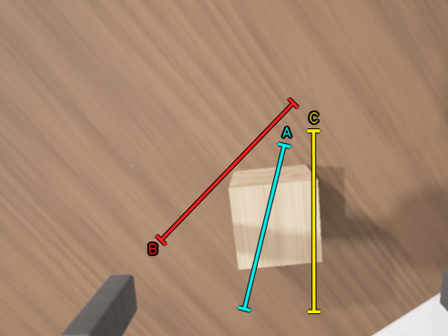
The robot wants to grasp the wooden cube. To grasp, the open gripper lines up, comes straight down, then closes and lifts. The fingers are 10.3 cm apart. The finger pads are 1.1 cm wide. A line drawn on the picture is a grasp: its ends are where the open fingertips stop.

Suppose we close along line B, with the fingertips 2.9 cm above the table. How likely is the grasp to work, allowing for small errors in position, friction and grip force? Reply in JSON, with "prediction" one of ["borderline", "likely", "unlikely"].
{"prediction": "unlikely"}
